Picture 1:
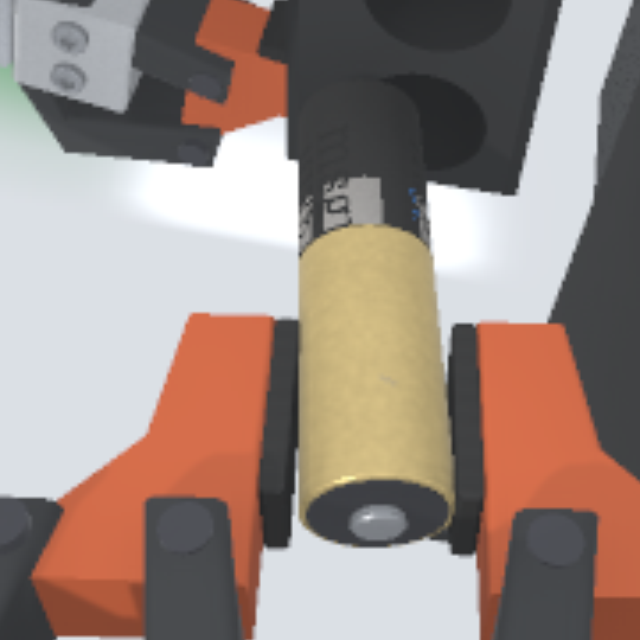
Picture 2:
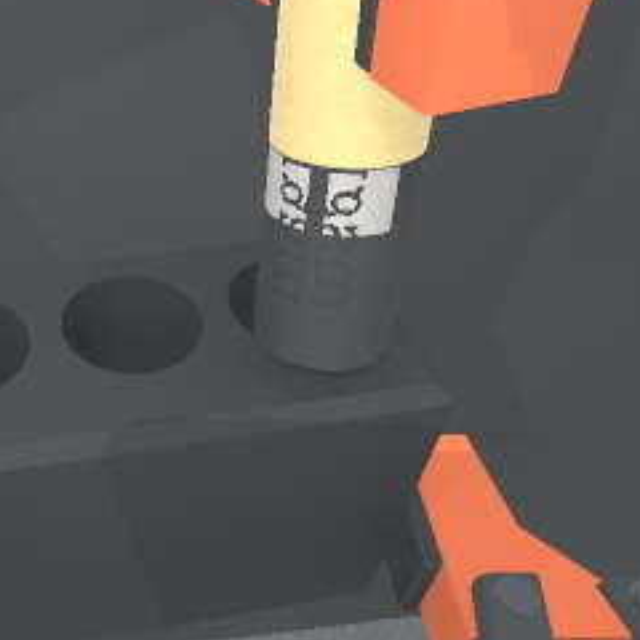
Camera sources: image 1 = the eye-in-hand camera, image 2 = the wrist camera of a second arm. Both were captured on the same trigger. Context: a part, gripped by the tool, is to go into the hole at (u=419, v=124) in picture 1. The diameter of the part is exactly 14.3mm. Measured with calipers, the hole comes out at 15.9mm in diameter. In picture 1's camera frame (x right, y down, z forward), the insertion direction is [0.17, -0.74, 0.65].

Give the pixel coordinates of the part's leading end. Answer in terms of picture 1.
x=358, y=121
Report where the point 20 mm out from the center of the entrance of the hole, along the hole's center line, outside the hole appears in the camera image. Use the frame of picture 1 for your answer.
x=394, y=254
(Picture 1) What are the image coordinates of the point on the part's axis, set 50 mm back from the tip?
x=378, y=516
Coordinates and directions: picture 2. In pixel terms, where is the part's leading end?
x=320, y=334
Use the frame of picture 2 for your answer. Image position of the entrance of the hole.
x=297, y=301
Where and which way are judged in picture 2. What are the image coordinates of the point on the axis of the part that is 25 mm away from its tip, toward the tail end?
x=350, y=107
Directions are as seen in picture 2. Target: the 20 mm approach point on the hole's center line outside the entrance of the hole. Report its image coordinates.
x=333, y=150
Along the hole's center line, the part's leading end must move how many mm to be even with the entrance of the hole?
1 mm
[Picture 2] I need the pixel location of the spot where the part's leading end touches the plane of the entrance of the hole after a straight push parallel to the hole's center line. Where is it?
x=317, y=344
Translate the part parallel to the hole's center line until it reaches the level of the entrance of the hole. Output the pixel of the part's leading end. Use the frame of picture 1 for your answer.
x=360, y=113
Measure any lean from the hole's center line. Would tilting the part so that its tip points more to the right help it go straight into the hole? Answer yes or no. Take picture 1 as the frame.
yes
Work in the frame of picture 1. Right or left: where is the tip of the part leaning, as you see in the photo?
left
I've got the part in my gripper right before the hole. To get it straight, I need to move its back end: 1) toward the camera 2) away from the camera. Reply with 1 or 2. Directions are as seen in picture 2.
1
